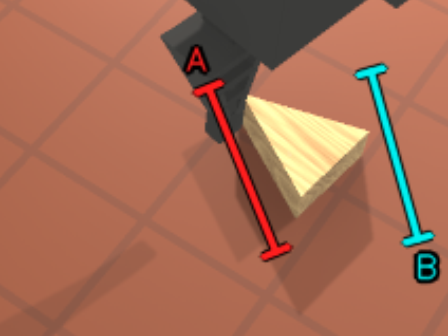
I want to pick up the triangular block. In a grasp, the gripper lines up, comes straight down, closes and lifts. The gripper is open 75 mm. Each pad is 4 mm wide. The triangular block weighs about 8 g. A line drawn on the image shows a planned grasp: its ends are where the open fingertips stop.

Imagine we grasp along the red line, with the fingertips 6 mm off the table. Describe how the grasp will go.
The fingers miss it, and close on air.
